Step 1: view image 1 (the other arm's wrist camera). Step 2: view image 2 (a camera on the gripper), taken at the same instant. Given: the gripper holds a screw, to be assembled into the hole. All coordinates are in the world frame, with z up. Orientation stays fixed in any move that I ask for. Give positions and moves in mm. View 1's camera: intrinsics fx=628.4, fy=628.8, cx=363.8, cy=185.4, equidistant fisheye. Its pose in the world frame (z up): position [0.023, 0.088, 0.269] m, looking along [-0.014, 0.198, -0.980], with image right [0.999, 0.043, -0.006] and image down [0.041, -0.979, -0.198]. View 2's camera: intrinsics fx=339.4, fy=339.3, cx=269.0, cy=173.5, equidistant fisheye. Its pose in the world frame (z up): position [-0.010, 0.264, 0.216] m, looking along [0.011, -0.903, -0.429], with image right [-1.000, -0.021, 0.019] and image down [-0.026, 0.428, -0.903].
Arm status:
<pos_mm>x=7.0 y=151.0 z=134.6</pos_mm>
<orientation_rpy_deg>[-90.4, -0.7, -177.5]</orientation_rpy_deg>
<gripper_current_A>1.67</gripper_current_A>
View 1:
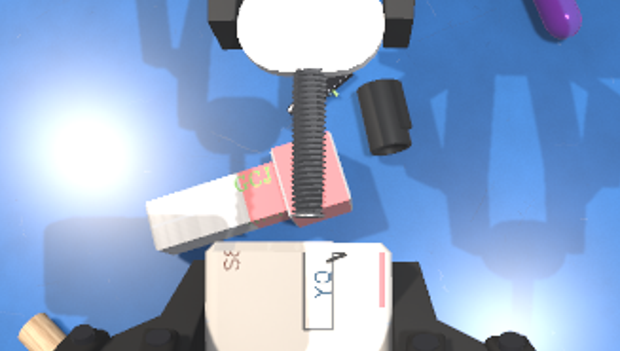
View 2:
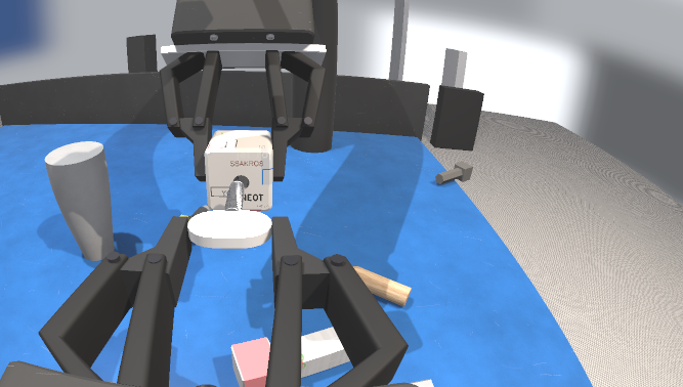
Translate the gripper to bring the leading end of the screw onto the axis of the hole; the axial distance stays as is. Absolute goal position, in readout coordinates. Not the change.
x=5.3 y=150.9 z=134.5
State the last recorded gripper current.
1.67 A
